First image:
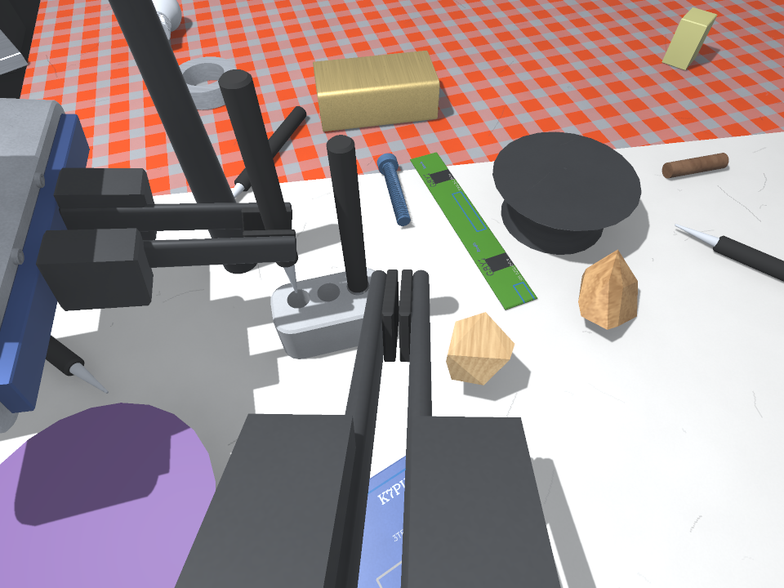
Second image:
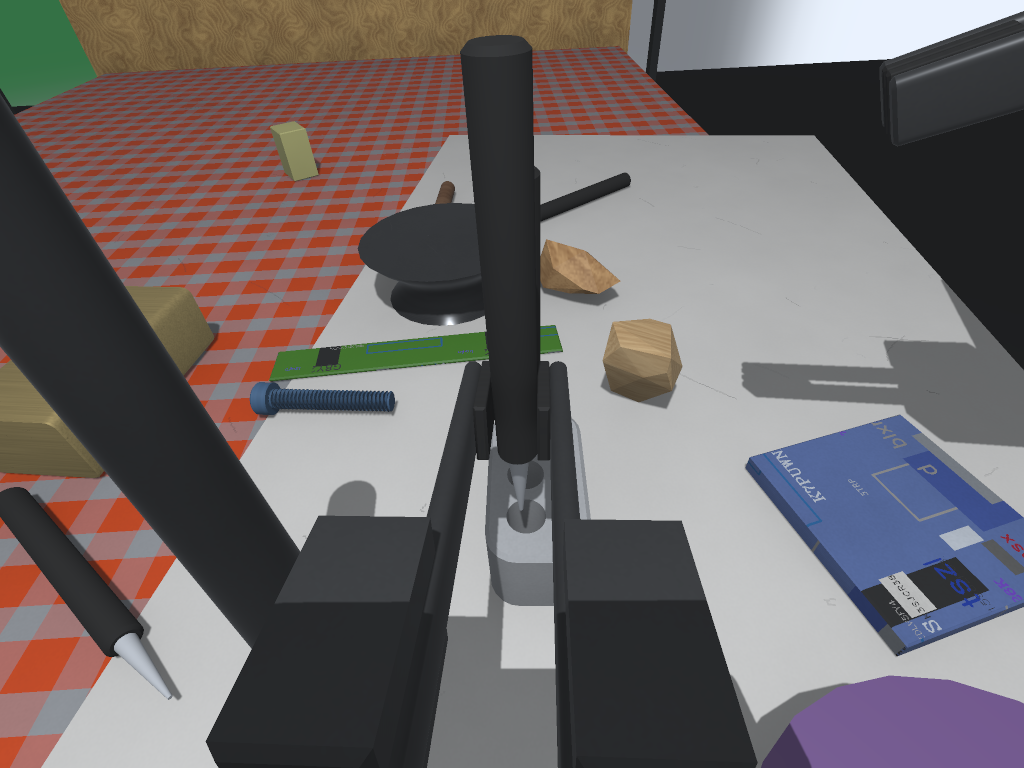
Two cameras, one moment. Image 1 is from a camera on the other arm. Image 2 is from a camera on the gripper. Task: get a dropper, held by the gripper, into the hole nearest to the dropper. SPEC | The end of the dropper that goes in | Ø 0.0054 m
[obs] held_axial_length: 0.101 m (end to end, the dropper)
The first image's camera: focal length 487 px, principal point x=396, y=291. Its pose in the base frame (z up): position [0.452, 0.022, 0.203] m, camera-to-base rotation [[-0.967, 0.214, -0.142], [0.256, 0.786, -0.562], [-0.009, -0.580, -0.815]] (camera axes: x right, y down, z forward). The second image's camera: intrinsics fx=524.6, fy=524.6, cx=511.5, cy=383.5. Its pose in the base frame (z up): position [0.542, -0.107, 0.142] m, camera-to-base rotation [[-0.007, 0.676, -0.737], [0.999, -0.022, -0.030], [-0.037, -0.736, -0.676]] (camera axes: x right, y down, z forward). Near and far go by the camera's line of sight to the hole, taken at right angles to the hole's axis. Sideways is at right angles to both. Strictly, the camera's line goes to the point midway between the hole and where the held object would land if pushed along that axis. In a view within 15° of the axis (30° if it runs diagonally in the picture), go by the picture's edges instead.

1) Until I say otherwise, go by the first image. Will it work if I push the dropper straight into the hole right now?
Yes. It's lined up and straight, so slide it straight in.

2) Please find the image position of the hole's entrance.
x=298, y=298

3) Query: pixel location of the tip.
x=296, y=292

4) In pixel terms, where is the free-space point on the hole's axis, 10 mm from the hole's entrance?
x=294, y=285

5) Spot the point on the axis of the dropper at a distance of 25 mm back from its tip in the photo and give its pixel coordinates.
x=286, y=255

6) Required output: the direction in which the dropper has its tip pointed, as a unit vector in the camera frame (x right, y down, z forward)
[0.00, 0.59, 0.81]

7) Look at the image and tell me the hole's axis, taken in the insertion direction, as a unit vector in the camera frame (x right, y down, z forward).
[0.01, 0.58, 0.81]

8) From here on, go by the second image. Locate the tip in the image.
x=521, y=508

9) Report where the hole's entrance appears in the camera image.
x=526, y=516

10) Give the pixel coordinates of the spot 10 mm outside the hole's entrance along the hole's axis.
x=525, y=493

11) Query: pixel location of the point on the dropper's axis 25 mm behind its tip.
x=517, y=443

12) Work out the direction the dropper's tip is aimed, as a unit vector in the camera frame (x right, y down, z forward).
[0.04, 0.74, 0.67]

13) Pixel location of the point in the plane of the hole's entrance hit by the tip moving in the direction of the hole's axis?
x=521, y=516

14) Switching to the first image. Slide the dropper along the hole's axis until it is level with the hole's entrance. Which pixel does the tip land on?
x=297, y=296
